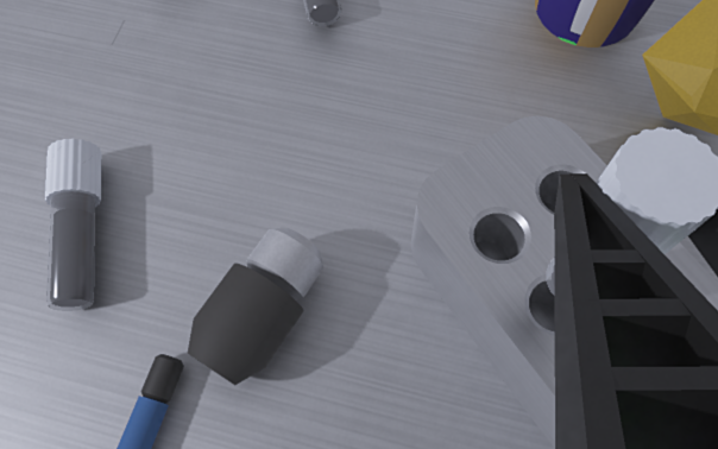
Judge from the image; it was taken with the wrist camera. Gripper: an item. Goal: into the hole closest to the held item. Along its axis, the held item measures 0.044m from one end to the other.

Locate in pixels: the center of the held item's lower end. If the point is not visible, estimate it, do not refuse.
(573, 280)

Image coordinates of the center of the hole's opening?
(557, 304)

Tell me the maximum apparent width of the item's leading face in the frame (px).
55 px

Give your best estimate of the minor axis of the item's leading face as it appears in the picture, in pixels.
47 px

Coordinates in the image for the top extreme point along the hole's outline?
(553, 278)

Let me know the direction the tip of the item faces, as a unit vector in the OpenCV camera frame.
[0.03, 0.41, 0.91]

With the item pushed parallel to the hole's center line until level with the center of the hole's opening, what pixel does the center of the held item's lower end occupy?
(550, 304)

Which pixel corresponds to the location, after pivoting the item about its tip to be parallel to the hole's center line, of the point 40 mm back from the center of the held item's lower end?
(664, 187)

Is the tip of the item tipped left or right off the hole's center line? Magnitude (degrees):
Right, 0.9°
